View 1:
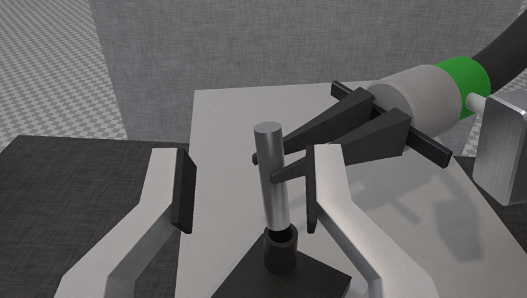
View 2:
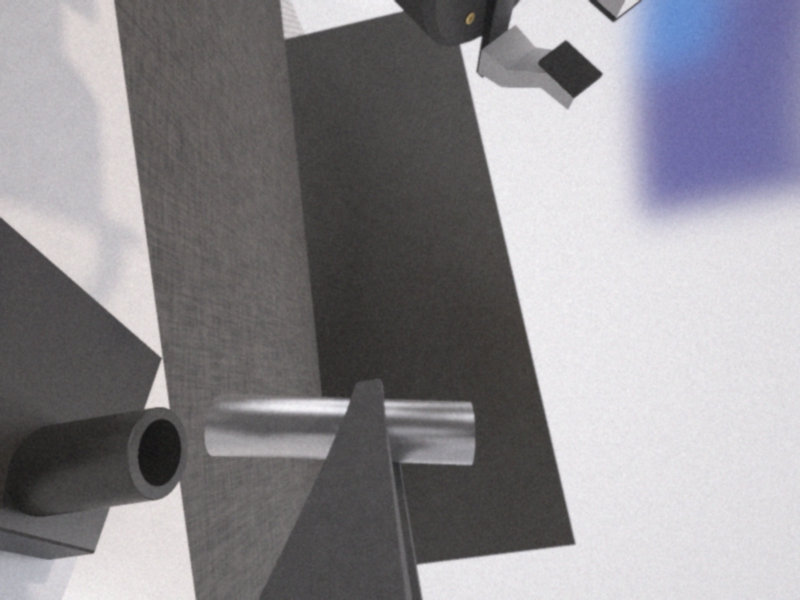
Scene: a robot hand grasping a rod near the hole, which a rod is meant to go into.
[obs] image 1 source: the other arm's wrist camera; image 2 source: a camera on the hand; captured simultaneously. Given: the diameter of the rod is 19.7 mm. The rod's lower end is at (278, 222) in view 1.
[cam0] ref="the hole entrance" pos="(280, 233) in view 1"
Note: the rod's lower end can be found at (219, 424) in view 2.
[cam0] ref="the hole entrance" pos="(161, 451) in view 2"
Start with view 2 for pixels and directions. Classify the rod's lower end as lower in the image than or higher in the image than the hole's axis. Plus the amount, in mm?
higher, 5.8 mm
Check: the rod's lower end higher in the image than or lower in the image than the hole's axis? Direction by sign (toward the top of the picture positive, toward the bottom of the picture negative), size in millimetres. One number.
5.8
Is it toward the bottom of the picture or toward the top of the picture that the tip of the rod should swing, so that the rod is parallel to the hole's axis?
down
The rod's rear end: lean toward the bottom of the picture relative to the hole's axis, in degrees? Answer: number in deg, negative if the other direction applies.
10.6
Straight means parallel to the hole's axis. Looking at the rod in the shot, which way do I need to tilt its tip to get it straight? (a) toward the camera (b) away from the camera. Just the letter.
b
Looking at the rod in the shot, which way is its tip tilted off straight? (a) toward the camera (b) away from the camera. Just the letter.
a
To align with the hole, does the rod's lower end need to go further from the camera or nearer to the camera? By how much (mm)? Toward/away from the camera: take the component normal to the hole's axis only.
nearer, 2.3 mm
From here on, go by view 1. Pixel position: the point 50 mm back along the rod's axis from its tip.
(272, 168)
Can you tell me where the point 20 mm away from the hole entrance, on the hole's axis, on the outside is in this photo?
(281, 216)
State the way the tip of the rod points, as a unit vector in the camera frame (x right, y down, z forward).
[0.11, 0.88, 0.47]
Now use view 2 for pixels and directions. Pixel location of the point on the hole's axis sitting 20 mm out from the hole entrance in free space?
(218, 442)
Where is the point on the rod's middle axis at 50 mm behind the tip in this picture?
(369, 429)
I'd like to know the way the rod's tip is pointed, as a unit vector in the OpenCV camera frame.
[-1.00, -0.03, 0.02]
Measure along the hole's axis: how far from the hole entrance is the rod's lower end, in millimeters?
19.0 mm
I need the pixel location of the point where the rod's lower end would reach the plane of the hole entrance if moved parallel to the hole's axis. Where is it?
(165, 432)
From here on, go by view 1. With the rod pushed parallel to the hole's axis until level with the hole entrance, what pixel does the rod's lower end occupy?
(277, 238)
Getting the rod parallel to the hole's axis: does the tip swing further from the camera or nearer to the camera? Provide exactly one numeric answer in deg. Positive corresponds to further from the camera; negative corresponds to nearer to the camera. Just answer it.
10.9
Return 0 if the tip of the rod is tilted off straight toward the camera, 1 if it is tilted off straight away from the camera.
0
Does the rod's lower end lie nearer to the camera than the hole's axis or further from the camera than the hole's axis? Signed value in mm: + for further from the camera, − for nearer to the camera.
-5.7
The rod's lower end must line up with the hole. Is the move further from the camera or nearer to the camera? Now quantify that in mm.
further, 5.7 mm
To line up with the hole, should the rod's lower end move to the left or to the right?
right
